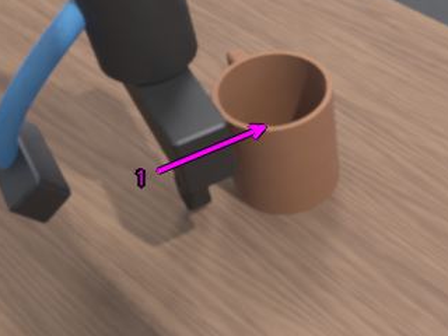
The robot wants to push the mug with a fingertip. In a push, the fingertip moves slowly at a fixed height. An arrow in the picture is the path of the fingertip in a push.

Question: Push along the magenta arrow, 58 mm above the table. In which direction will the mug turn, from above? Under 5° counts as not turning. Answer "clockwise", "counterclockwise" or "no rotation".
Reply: counterclockwise

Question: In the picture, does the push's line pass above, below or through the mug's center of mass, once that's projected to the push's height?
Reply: Below it

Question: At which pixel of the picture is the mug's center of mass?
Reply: (277, 135)

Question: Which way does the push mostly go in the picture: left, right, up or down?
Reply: right
